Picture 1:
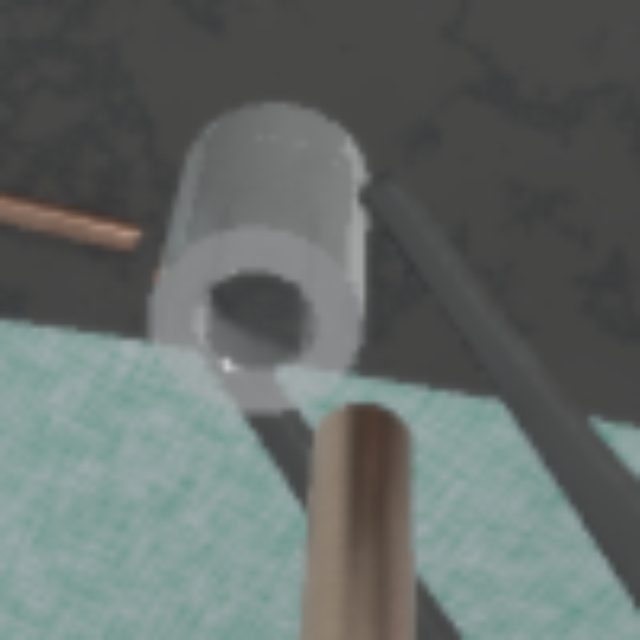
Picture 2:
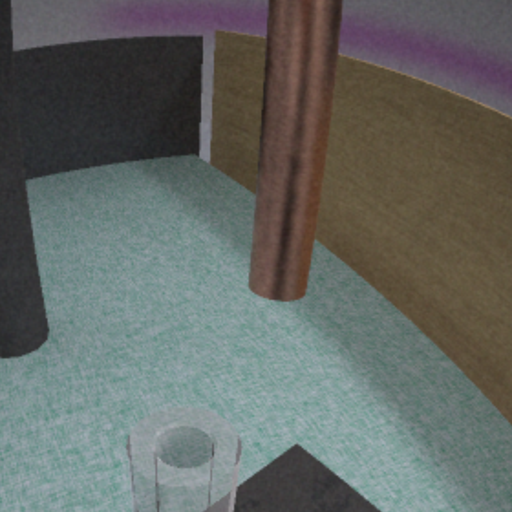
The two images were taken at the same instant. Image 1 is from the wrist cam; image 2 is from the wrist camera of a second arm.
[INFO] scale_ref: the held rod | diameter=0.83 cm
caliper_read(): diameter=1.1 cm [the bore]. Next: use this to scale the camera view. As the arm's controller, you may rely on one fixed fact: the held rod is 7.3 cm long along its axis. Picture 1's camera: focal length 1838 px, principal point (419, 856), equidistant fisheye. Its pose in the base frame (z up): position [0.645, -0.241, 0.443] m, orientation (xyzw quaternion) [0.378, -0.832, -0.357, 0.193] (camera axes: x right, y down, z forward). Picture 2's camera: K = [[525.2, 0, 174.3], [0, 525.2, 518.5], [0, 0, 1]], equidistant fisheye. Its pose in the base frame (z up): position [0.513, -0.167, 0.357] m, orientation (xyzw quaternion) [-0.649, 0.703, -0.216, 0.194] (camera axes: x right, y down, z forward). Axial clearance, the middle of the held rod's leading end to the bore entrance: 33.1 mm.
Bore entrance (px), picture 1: (255, 323)
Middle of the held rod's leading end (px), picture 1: (362, 445)
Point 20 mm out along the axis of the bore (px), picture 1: (241, 427)
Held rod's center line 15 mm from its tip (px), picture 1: (359, 550)
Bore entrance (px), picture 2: (184, 444)
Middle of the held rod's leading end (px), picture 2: (277, 287)
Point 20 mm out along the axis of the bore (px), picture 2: (185, 354)
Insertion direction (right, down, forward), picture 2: [0.00, 0.61, 0.79]
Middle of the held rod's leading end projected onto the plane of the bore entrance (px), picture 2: (254, 450)
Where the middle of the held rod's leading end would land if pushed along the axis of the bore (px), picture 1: (368, 266)

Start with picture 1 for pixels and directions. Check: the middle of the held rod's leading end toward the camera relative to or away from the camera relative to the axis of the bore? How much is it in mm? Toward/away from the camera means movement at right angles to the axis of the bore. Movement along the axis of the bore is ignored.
7 mm toward

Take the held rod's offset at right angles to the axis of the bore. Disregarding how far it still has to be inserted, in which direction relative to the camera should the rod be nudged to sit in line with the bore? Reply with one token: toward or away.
away

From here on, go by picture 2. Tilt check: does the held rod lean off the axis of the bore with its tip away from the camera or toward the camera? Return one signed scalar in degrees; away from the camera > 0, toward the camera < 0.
0

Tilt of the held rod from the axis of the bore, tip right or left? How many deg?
0°
